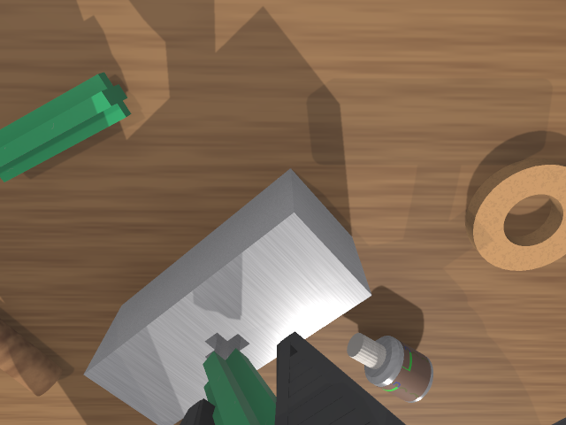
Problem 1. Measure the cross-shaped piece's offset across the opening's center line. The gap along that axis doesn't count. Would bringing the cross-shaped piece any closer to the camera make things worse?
Yes
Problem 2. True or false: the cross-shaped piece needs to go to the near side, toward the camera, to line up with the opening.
False
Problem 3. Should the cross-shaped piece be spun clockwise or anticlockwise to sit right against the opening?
clockwise
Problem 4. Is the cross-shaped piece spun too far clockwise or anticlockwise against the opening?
anticlockwise
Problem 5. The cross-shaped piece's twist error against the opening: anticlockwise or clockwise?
The twist error is anticlockwise.
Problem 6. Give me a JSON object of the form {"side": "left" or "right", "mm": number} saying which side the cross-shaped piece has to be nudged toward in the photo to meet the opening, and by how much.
{"side": "left", "mm": 0.6}
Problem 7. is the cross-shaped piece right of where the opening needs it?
yes
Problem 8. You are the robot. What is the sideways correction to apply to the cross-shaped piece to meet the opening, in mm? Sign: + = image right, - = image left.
-0.6 mm
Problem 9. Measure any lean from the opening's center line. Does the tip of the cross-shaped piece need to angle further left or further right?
Further right
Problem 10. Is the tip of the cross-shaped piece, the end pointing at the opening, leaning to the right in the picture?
No
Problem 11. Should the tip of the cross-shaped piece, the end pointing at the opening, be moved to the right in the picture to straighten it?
Yes
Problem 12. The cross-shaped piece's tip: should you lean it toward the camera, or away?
toward
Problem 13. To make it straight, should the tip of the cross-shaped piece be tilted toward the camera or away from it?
The tip should be tilted 31° toward the camera.
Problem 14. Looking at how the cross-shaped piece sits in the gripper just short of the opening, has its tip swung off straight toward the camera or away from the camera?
Its tip has swung 31° away from the camera.
